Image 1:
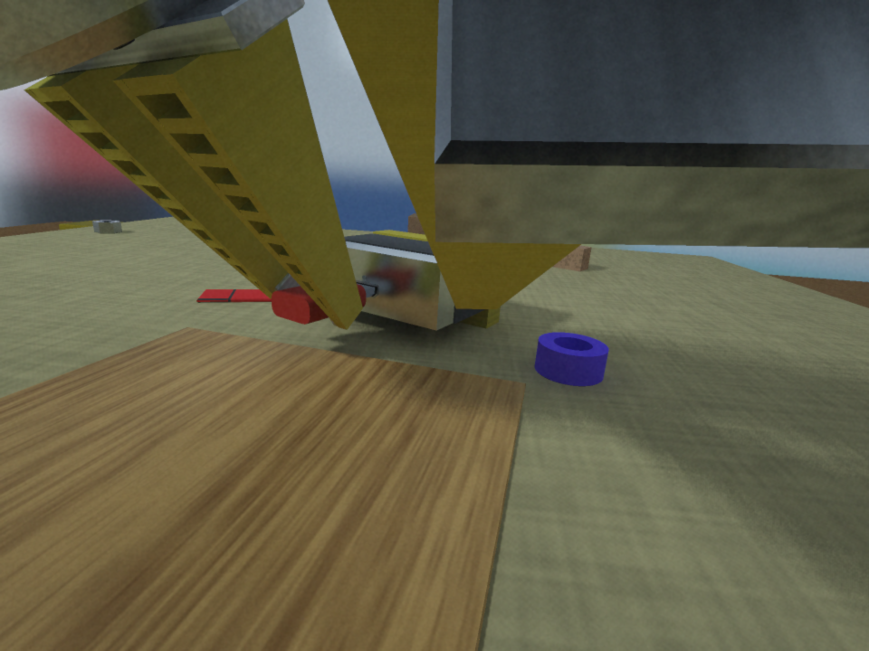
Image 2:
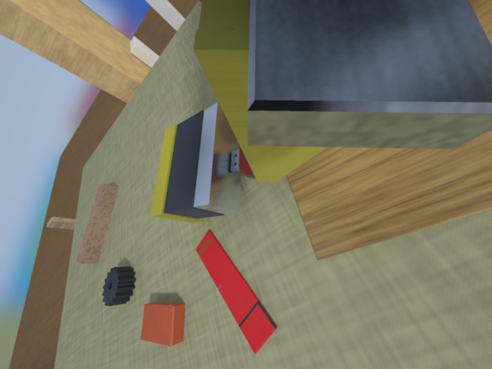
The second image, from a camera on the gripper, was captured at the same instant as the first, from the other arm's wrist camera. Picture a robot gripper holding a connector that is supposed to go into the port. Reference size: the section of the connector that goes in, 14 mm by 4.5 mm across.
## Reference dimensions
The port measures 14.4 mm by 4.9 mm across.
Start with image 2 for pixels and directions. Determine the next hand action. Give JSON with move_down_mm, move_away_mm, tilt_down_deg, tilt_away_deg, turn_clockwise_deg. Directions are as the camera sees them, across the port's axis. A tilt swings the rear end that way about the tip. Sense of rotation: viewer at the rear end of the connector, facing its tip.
{"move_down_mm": 0.1, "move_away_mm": 0.1, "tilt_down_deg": 0, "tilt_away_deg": 0, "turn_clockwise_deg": 0}
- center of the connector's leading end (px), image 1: (362,289)
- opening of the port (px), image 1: (364,289)
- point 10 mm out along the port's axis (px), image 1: (348,293)
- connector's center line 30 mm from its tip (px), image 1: (309,302)
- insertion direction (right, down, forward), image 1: [0.53, -0.24, 0.81]
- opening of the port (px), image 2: (231,163)
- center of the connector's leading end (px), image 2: (233,162)
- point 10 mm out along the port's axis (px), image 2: (243,159)
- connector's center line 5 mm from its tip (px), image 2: (238,160)
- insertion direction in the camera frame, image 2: [-0.80, 0.18, 0.57]
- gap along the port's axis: 1.4 mm
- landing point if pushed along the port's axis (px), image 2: (231,162)
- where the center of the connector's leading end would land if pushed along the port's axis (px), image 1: (364,288)
